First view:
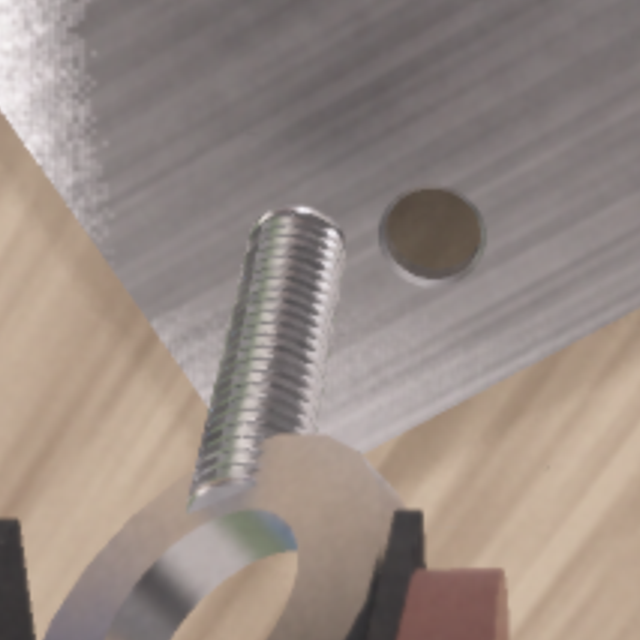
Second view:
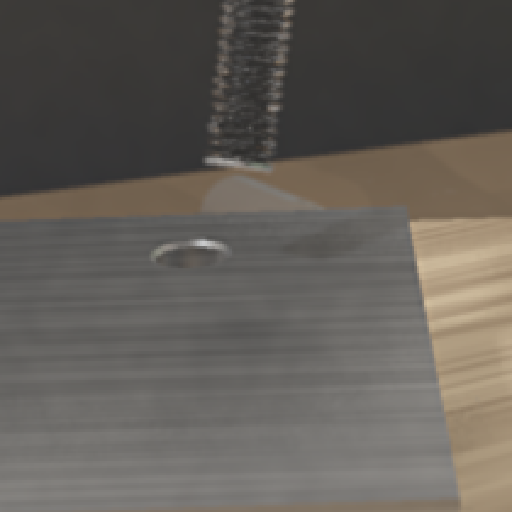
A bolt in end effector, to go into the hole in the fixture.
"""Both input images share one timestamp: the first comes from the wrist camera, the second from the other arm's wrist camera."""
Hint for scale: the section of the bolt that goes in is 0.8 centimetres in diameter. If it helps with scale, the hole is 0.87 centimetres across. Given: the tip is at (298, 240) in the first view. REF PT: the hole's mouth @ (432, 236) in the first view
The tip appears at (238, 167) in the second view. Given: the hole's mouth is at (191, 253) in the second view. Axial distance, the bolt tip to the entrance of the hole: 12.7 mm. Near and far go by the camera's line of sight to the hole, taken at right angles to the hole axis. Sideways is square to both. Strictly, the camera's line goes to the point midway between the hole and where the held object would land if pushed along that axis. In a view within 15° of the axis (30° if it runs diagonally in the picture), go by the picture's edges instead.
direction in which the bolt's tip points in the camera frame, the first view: [-0.03, -0.61, 0.79]
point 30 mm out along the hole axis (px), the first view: (398, 367)
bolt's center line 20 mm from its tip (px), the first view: (264, 415)
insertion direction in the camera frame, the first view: [-0.02, -0.30, 0.95]

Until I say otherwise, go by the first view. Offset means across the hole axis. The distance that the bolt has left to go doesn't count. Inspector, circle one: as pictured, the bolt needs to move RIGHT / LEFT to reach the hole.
Right

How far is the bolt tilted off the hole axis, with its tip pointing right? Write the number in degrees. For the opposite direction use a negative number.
-8

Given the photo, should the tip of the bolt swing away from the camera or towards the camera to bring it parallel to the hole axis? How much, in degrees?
19° away

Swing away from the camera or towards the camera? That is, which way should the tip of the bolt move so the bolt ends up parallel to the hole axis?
away
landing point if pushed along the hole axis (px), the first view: (321, 195)
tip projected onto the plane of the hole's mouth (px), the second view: (244, 275)
